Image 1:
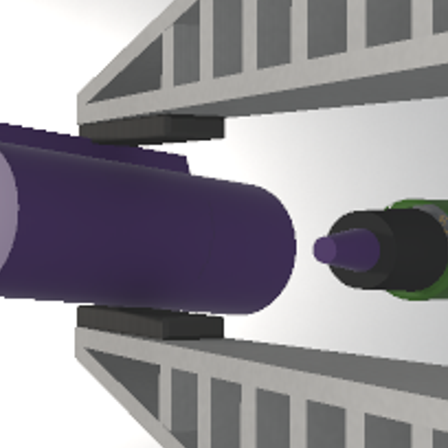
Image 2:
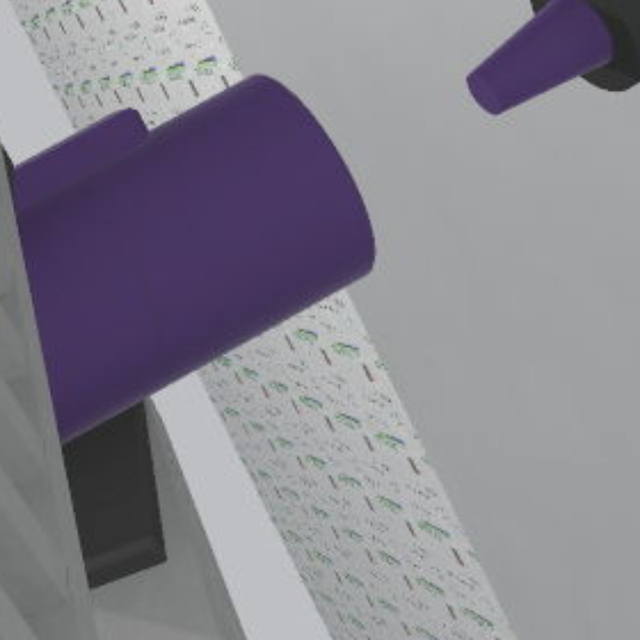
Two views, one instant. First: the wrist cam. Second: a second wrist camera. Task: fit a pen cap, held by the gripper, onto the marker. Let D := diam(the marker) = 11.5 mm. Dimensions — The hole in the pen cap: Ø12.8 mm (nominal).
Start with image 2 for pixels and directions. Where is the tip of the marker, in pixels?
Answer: [483, 94]

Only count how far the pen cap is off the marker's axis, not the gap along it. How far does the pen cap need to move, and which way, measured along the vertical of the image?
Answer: 2.1 mm toward the bottom

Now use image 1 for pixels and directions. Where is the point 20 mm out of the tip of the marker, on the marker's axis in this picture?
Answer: [229, 250]

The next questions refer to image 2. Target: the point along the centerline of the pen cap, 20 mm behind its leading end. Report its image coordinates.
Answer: [65, 308]

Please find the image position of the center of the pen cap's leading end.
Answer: [310, 173]

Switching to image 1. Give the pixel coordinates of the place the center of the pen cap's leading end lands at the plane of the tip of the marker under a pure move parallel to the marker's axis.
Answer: [297, 249]

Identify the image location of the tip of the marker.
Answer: [324, 249]

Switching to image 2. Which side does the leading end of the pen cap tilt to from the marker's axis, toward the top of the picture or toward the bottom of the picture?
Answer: down

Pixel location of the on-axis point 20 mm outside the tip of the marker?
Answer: [244, 253]

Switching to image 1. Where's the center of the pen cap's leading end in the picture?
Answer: [241, 249]

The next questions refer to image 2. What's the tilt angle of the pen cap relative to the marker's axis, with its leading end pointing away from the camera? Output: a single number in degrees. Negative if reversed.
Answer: +1

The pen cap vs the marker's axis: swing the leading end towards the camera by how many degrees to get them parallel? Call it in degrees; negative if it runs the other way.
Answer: +1

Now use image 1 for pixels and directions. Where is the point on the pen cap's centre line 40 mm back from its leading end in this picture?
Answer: [7, 221]

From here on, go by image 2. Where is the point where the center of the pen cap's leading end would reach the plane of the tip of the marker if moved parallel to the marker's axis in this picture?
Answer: [449, 81]

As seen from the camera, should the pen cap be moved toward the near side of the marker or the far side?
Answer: near

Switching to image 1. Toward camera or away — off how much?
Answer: 4.0 mm away from the camera.

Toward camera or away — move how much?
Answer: 4.0 mm toward the camera.
